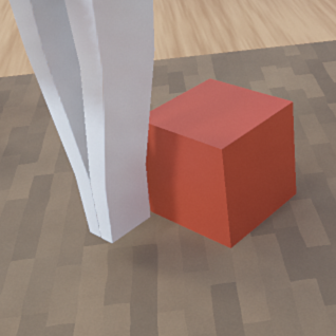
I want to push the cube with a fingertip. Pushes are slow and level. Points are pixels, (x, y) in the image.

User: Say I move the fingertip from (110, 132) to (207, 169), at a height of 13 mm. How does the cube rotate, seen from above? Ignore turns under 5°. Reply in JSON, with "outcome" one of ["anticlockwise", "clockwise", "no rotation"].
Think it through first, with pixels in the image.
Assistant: In the image, it goes mostly right.
The center of mass is at (219, 158). Projected to the push's height, it's at (221, 176).
The push's line passes through the center of mass.
Pushing right, through the center of mass, slides it with almost no turn.
Answer: {"outcome": "no rotation"}
